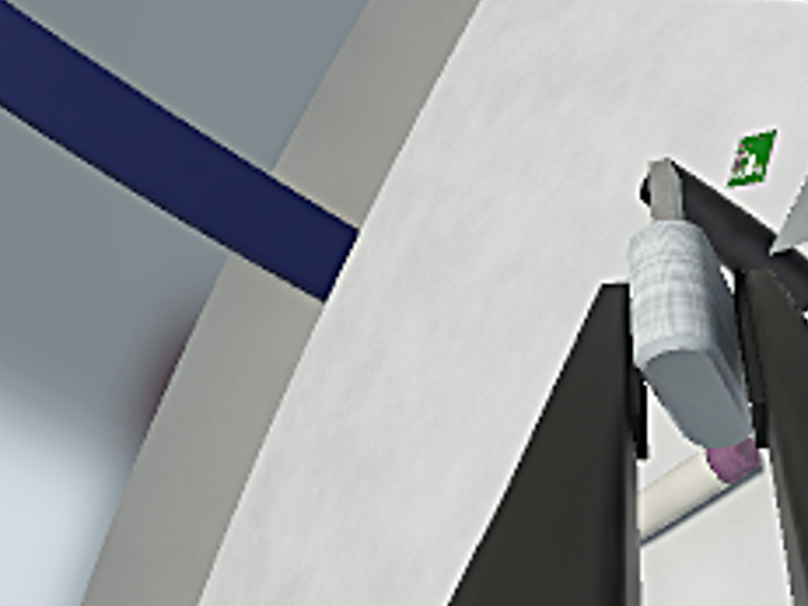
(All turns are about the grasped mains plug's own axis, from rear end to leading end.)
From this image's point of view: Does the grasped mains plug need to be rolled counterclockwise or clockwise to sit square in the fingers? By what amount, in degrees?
13 degrees clockwise

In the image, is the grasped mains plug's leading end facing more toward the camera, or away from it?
away

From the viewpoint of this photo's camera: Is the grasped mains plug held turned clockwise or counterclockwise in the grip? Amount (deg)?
13 degrees counterclockwise
